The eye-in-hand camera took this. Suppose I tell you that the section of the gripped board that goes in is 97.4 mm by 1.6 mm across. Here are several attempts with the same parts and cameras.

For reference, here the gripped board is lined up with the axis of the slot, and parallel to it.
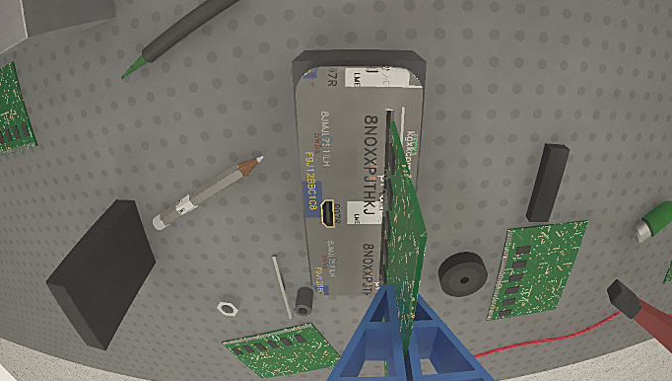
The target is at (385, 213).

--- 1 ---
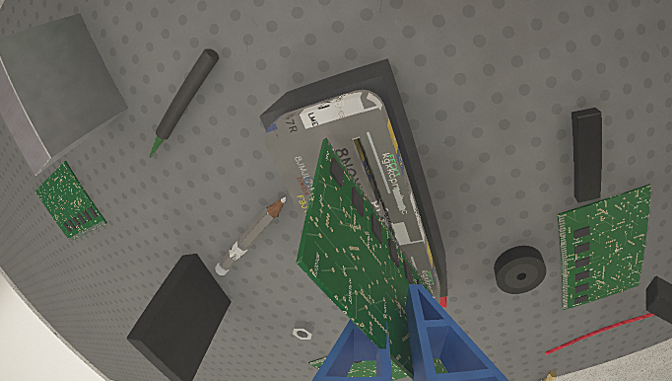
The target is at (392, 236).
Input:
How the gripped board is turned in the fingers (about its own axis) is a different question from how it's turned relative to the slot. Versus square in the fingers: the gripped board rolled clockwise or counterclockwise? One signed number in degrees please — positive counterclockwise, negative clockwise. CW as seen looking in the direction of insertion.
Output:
31

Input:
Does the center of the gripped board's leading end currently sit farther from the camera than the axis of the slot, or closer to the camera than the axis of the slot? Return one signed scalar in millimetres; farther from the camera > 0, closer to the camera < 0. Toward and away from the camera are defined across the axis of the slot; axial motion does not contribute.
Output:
-6

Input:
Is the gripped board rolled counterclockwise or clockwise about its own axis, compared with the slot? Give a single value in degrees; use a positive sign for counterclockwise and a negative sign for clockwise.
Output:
11
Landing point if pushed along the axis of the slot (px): (387, 225)

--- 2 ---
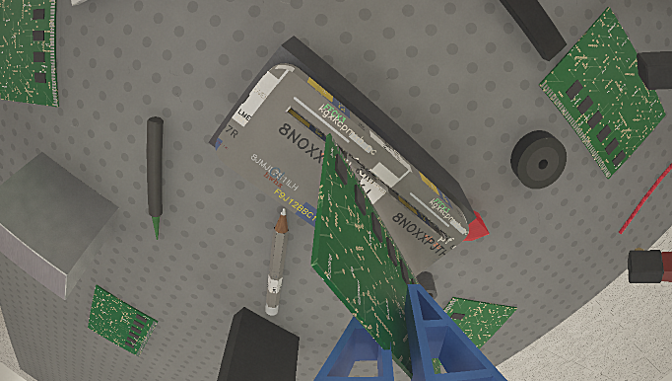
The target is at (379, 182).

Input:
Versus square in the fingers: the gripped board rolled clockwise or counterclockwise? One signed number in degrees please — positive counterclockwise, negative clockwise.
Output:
27

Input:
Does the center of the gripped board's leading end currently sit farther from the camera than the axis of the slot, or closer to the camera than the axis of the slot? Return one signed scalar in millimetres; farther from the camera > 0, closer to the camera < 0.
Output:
17

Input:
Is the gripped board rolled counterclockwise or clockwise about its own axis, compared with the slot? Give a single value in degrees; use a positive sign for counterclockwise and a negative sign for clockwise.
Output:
-20
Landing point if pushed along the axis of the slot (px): (382, 214)

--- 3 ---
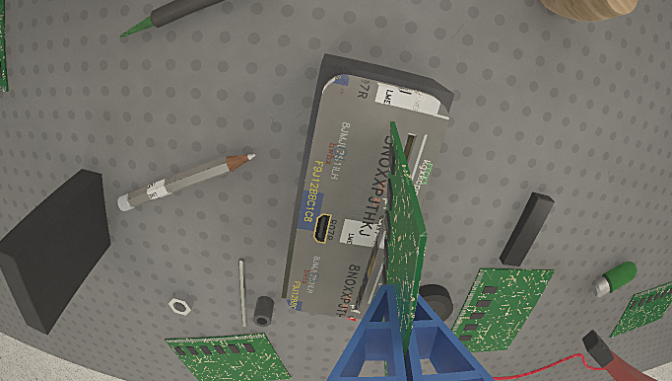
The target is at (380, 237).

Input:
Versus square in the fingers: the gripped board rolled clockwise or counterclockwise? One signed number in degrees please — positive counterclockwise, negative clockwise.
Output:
0

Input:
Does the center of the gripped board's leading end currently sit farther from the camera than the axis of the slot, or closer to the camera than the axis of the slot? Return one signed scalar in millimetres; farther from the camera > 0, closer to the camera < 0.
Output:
-6

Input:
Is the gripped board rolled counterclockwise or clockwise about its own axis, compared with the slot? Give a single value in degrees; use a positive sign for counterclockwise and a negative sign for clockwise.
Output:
13
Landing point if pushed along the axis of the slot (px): (386, 226)

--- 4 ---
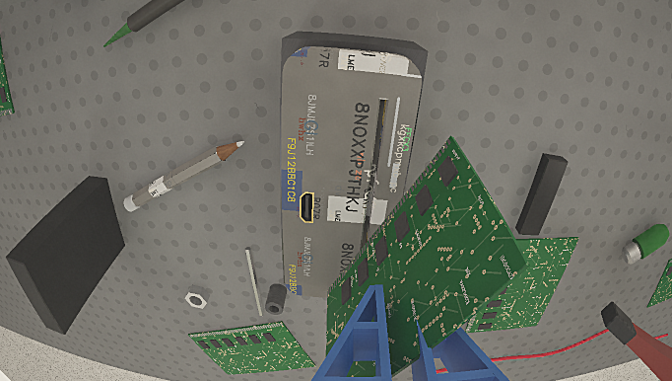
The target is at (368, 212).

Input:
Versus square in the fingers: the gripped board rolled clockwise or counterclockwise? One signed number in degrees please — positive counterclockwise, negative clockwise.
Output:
-31

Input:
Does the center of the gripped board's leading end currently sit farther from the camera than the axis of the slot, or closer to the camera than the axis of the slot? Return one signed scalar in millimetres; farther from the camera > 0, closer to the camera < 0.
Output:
6

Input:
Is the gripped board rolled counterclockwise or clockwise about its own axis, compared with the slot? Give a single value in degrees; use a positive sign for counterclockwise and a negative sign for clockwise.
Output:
-26
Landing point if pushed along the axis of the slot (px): (382, 223)

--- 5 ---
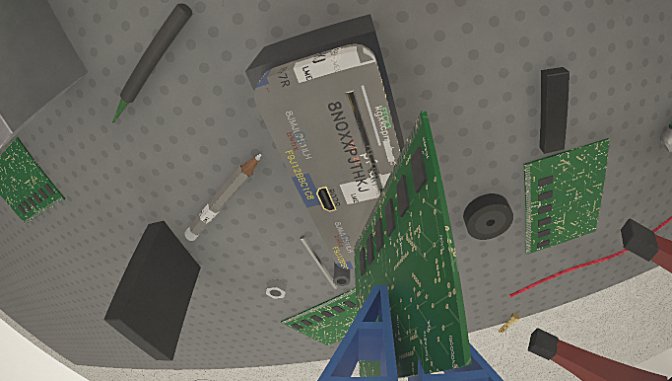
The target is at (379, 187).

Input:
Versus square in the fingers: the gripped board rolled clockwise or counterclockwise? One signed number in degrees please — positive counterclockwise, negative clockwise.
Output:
-12

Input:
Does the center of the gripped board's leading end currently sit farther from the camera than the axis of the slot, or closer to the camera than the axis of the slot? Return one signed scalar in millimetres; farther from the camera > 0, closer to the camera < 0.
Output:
-12

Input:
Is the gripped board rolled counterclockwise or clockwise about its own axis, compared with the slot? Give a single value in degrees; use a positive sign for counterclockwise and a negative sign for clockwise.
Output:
-27
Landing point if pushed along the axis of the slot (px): (377, 166)
